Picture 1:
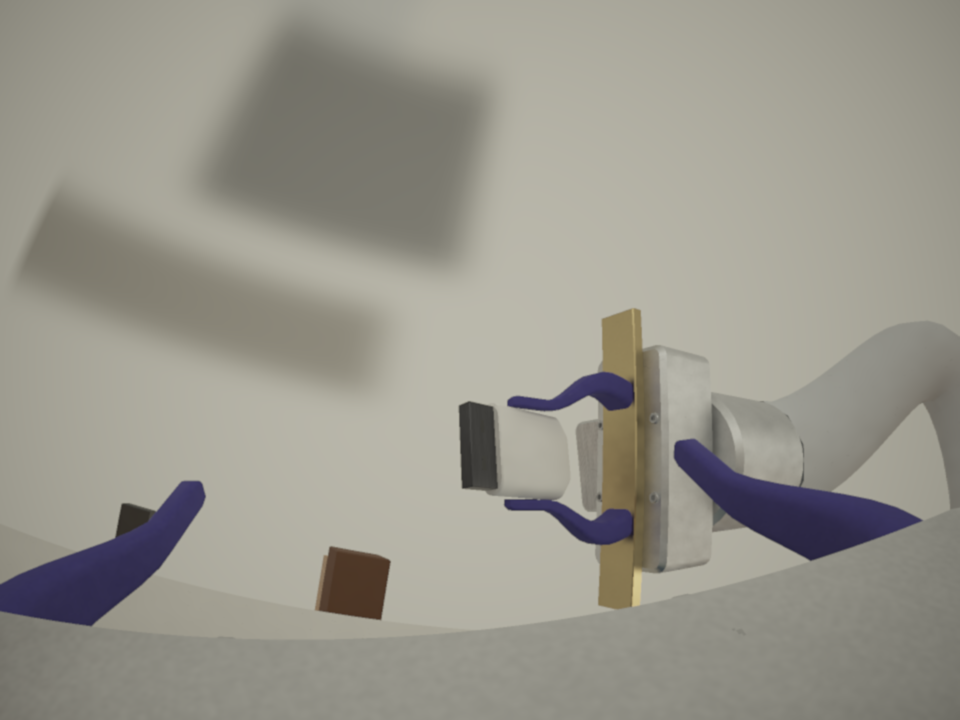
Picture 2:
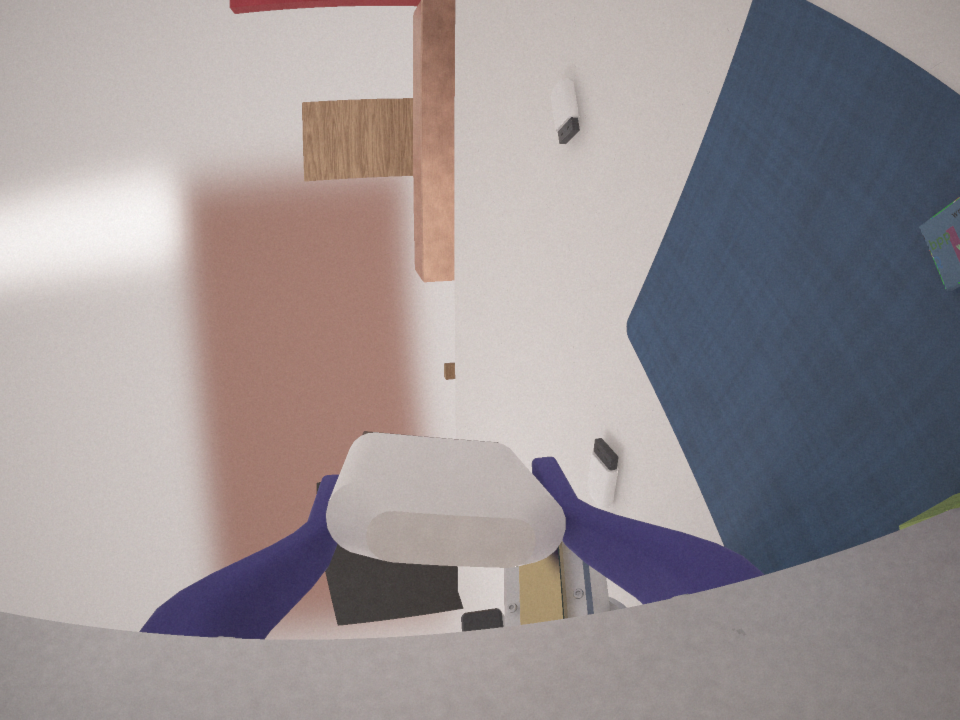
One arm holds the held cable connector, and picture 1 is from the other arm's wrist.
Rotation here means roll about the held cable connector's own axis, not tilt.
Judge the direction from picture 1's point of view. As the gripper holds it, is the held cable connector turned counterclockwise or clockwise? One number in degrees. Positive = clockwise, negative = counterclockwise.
-10

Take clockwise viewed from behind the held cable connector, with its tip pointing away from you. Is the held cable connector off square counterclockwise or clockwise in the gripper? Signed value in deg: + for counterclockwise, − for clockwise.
-10

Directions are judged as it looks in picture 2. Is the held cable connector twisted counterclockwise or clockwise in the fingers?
Clockwise

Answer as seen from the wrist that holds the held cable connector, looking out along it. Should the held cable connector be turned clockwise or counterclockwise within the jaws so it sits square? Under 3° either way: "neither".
Counterclockwise
